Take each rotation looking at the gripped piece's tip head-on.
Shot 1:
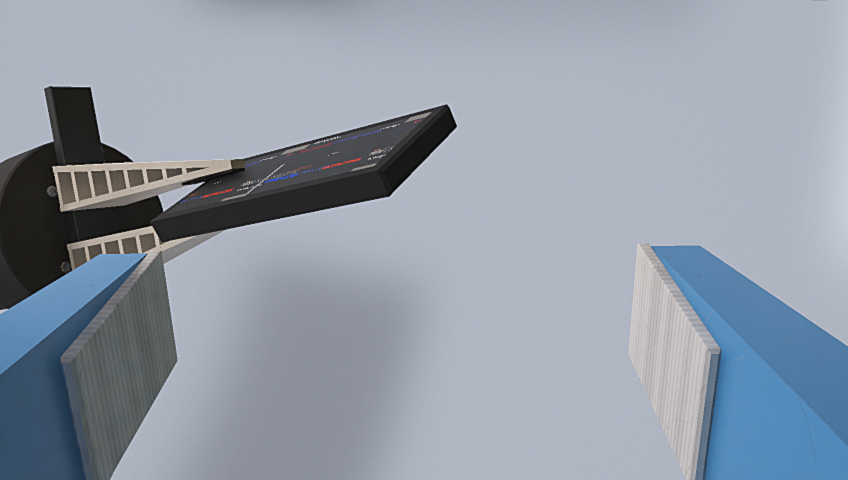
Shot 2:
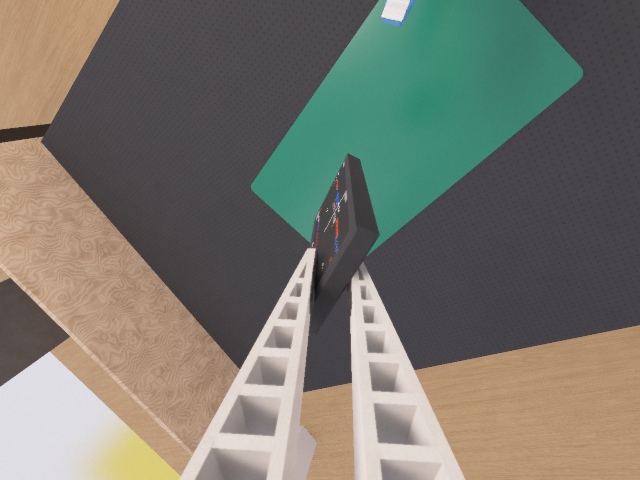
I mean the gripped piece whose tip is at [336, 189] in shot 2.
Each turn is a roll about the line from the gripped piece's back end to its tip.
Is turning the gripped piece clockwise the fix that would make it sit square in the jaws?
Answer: yes
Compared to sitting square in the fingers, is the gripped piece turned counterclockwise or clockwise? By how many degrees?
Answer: 24° counterclockwise
